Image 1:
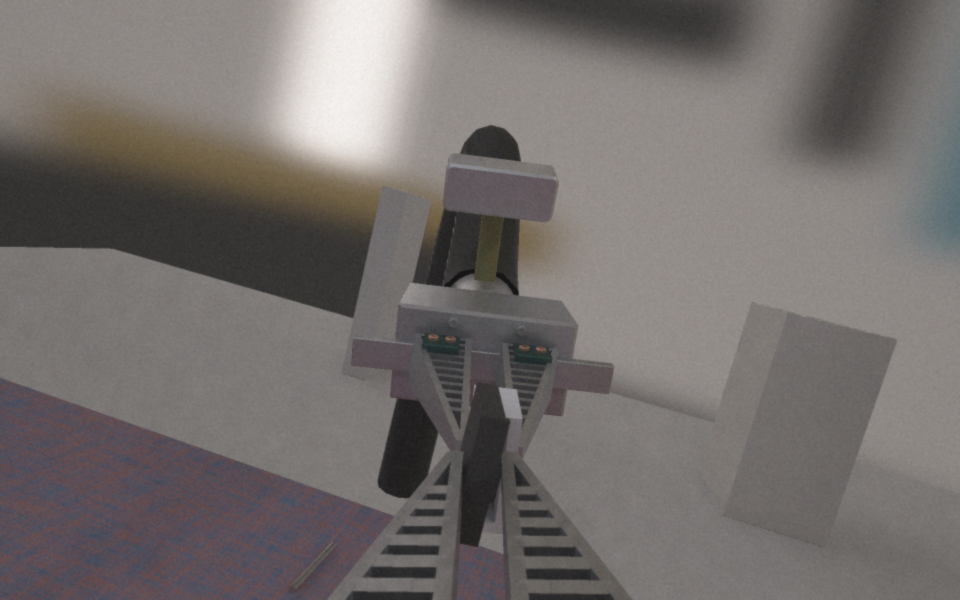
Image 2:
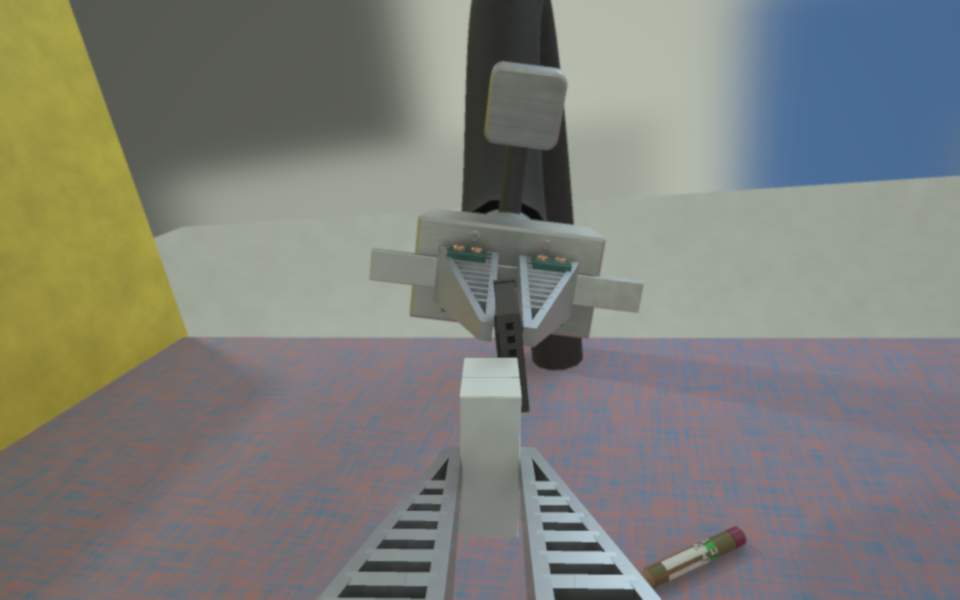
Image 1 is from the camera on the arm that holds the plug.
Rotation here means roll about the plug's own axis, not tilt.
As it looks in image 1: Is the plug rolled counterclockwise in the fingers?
no
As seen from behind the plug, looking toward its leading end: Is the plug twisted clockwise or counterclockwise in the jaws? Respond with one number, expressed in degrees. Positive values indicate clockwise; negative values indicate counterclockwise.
+13
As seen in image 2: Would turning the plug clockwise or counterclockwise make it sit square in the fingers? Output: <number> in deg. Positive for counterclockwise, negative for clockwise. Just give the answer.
-13
